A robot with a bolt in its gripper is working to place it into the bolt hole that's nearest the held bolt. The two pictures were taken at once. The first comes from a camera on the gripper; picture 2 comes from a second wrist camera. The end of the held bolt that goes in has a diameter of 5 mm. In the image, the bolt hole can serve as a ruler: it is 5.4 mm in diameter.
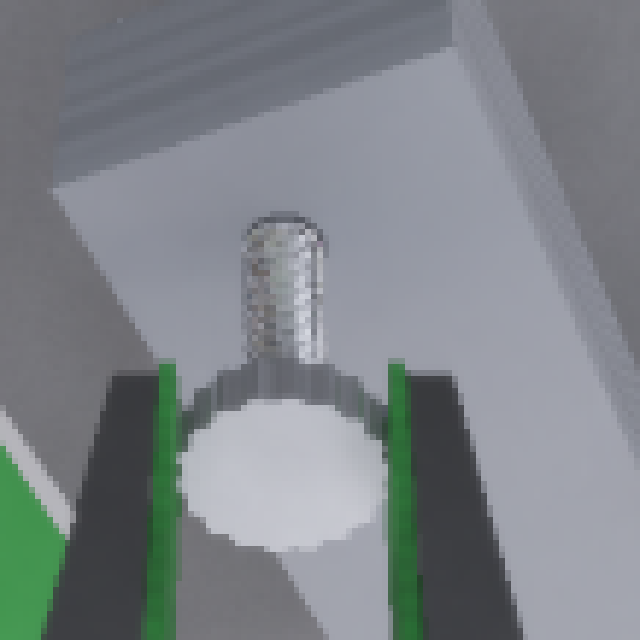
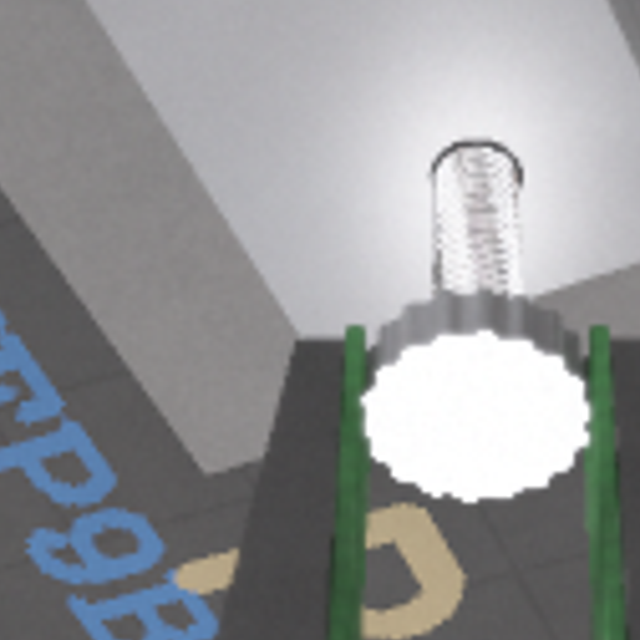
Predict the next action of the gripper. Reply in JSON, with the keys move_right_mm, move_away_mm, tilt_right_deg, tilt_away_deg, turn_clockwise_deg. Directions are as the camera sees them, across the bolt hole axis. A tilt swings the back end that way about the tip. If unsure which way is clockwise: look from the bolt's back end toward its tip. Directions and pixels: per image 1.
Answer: {"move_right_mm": 0.0, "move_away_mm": 0.0, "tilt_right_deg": 0, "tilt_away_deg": 0, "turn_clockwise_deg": 0}
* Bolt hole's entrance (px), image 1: x=283, y=248
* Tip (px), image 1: x=283, y=249
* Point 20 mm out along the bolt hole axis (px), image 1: x=283, y=471
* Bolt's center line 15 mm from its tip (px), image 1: x=283, y=412
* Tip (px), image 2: x=476, y=177
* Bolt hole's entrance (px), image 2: x=476, y=176
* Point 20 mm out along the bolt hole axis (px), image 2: x=476, y=413
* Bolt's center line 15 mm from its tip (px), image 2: x=476, y=350
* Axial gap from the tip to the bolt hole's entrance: 0.1 mm
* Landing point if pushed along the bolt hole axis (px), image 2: x=476, y=176
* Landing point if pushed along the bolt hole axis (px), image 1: x=283, y=248
